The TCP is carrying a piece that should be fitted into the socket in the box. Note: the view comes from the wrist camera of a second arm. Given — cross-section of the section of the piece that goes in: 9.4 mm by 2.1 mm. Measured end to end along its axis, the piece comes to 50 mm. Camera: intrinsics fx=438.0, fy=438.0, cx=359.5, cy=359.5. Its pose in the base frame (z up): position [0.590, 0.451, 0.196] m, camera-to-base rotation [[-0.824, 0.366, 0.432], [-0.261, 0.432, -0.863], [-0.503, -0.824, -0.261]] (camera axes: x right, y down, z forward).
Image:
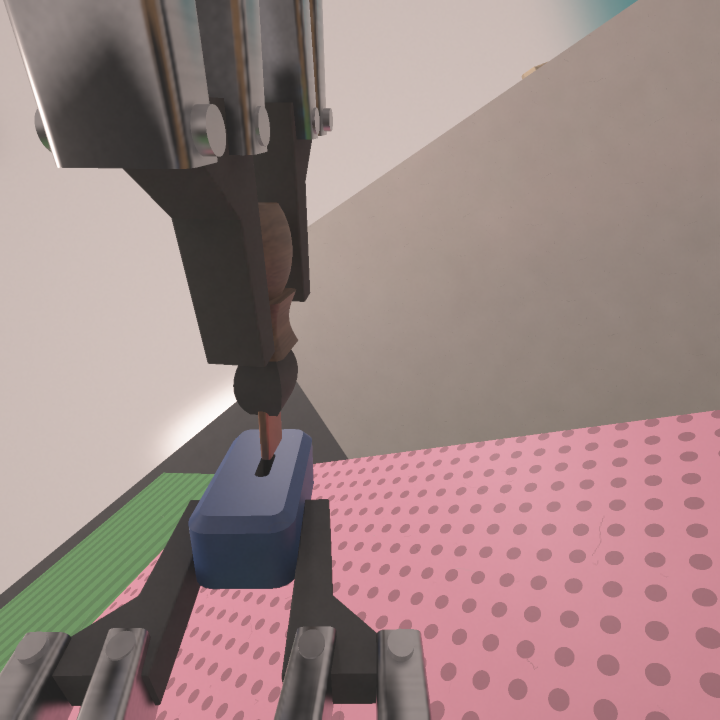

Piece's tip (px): (272,448)
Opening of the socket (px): (265,464)
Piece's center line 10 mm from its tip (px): (269,407)
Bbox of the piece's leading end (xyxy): [262, 437, 281, 459]
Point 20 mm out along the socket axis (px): (259,387)
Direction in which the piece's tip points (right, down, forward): [-0.01, 0.93, 0.36]
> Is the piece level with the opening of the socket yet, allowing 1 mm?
No
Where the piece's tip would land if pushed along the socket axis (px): (274,483)
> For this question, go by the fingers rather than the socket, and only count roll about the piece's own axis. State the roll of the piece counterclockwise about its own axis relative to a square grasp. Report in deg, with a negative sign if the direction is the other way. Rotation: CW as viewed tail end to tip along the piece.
-0.1
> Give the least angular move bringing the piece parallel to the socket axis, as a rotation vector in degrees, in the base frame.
[3, 2, 2]
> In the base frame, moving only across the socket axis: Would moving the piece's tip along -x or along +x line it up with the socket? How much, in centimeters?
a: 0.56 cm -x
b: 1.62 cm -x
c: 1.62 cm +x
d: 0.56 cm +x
d
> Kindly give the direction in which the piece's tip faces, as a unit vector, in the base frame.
[0.51, 0.10, -0.86]
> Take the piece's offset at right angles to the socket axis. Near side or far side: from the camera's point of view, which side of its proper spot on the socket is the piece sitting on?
Near side
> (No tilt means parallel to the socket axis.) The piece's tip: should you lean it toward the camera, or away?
toward
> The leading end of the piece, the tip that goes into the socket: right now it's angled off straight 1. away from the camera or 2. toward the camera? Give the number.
1
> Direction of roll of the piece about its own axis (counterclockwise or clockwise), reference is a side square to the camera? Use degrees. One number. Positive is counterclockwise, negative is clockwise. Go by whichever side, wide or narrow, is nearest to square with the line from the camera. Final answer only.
-19.5
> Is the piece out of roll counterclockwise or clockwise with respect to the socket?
Clockwise
